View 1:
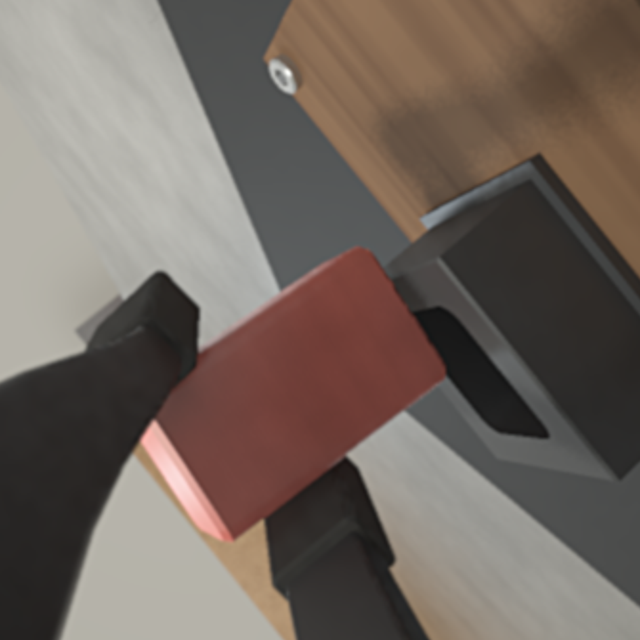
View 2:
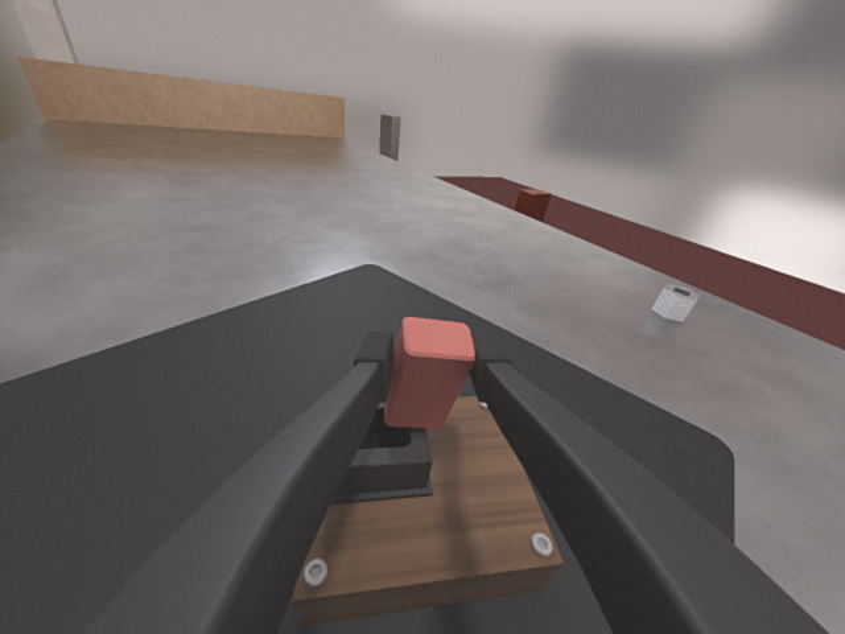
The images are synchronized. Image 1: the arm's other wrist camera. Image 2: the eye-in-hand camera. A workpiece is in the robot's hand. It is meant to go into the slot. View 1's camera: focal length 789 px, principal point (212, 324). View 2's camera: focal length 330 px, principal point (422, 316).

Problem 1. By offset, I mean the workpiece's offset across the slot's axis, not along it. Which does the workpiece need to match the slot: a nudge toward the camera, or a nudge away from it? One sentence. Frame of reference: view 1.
It needs a nudge toward the camera.
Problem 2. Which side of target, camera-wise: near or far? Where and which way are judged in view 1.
Far.
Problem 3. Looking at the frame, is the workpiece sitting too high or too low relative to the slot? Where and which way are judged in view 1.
Too high
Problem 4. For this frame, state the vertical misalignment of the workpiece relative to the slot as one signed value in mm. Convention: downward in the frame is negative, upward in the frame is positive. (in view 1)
+14.0 mm
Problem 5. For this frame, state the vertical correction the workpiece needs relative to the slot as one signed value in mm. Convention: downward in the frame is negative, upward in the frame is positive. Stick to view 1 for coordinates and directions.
-14.0 mm
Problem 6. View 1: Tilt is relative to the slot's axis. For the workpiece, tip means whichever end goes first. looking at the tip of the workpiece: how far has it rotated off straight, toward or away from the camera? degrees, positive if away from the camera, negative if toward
+8°
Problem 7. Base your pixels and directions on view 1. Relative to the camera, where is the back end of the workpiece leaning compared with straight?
Toward the camera
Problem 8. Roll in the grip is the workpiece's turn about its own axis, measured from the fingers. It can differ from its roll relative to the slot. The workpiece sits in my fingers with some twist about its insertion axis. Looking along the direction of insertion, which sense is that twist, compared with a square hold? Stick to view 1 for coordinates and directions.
Counterclockwise
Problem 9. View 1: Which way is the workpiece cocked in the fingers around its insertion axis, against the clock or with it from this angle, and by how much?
Against the clock, 6°
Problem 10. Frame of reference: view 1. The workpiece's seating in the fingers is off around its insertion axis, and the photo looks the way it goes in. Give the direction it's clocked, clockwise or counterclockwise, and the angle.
counterclockwise, 6°
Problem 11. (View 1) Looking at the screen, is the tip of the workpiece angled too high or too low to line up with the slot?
Too low
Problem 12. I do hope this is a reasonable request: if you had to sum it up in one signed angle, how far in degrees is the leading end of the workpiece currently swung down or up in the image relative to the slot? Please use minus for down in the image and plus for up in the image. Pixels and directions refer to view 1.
-4°
